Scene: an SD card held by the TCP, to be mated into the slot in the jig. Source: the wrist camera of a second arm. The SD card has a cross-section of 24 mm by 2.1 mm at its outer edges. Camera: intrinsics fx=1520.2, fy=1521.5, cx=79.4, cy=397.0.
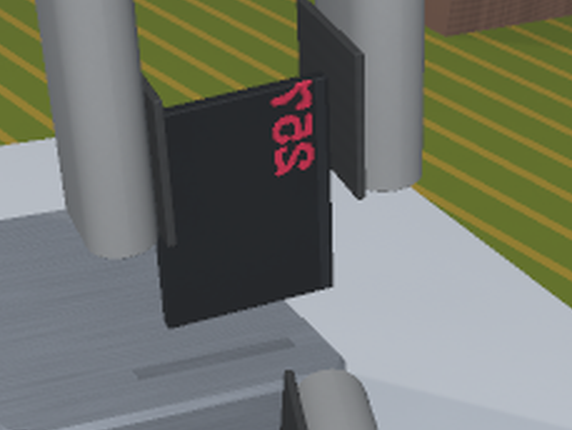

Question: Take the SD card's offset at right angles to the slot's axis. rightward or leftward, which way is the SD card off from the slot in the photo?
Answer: rightward
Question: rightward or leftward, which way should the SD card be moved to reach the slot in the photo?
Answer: leftward
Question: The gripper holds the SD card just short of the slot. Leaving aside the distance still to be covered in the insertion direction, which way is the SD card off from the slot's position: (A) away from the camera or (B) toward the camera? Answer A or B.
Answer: A
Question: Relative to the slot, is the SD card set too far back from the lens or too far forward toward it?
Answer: Too far back from the lens, 2.3 mm.
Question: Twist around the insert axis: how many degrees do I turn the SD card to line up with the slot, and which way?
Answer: 8°, counterclockwise
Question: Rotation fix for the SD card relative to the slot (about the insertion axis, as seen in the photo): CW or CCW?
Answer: CCW
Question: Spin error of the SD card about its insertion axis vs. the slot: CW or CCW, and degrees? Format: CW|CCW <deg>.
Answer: CW 8
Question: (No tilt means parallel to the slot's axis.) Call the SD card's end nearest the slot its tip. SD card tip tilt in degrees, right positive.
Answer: 8
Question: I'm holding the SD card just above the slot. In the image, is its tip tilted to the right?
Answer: Yes
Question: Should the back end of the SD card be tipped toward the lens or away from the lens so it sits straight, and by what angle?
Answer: Away from the lens, 5°
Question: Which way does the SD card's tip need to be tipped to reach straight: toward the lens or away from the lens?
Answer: Toward the lens, by 5°.
